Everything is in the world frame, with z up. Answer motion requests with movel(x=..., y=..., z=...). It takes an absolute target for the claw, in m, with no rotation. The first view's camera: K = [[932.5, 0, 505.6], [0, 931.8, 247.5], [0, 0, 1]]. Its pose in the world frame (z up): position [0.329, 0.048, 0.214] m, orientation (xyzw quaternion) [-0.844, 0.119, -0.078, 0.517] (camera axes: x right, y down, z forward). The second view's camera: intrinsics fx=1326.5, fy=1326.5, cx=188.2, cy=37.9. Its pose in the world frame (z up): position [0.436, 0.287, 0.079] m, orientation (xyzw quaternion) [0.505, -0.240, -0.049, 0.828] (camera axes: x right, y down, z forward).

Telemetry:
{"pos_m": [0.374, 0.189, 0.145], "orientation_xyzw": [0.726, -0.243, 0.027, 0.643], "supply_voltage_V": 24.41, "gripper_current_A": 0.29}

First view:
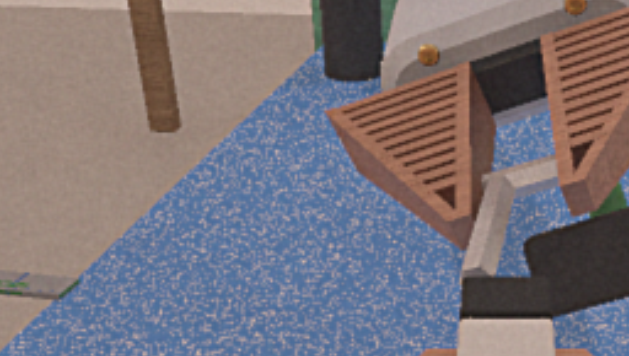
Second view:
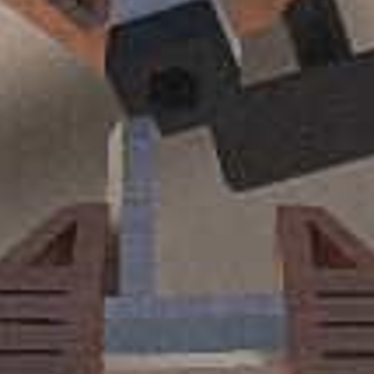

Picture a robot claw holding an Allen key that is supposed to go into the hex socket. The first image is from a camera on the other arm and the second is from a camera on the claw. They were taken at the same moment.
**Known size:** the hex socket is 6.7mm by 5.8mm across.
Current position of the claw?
[0.374, 0.189, 0.145]

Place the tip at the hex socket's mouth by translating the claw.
movel(x=0.377, y=0.182, z=0.144)

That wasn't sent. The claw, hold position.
movel(x=0.374, y=0.189, z=0.145)
